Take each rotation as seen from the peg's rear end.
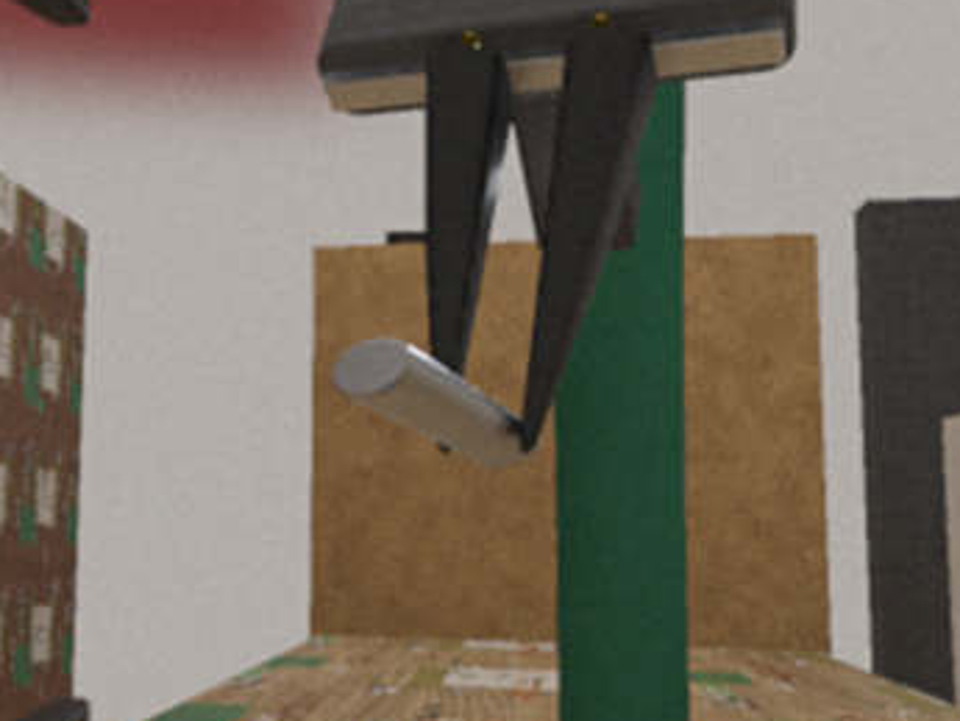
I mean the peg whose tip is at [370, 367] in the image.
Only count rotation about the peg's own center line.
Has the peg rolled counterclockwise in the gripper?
No
